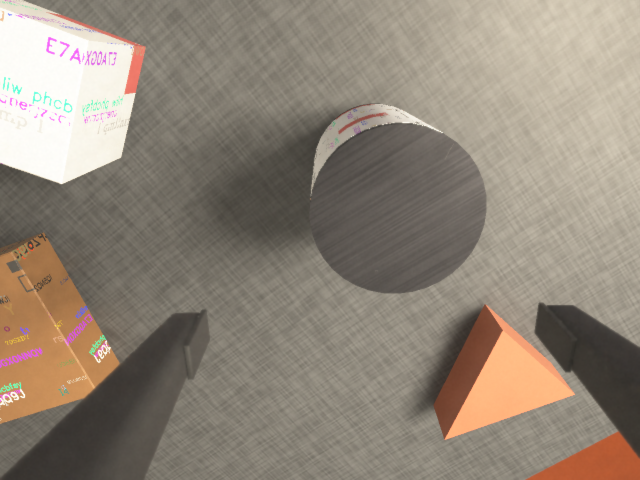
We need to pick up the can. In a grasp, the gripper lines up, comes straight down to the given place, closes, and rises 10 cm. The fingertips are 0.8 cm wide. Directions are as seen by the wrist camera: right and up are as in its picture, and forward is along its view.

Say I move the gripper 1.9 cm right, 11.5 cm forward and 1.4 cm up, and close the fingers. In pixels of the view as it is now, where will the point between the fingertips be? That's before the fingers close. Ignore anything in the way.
(384, 252)

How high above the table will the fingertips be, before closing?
8.6 cm

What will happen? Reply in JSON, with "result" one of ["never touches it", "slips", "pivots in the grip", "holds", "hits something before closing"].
{"result": "slips"}

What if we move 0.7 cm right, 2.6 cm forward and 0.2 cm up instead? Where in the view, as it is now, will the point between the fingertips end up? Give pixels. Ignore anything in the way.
(385, 299)

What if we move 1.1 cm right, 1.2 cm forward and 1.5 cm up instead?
(407, 256)

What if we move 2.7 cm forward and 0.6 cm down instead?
(361, 327)

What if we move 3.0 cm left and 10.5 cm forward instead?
(282, 282)

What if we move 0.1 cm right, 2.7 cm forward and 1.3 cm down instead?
(365, 347)

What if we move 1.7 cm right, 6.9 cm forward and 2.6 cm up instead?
(395, 224)

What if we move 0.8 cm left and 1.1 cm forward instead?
(335, 313)

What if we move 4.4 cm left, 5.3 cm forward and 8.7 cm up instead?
(232, 52)
